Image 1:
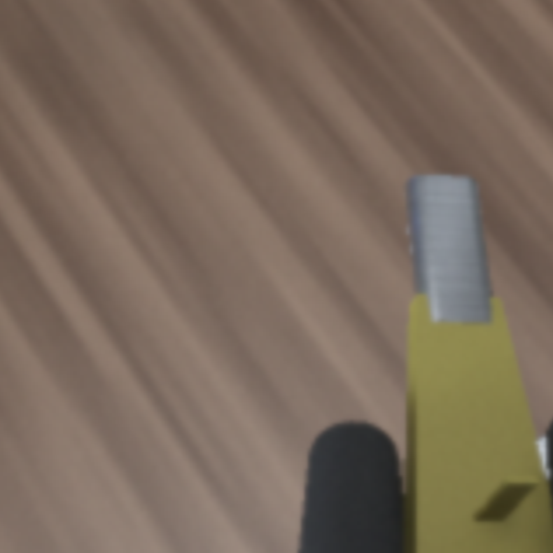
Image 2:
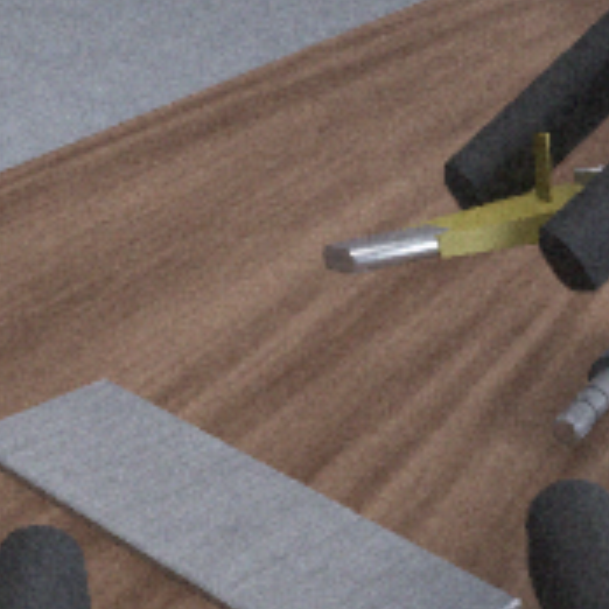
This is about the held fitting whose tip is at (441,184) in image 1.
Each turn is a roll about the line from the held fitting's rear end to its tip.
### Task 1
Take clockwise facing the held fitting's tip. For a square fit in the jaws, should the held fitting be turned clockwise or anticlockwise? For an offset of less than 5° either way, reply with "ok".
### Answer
clockwise
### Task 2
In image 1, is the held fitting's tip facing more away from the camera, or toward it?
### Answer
away
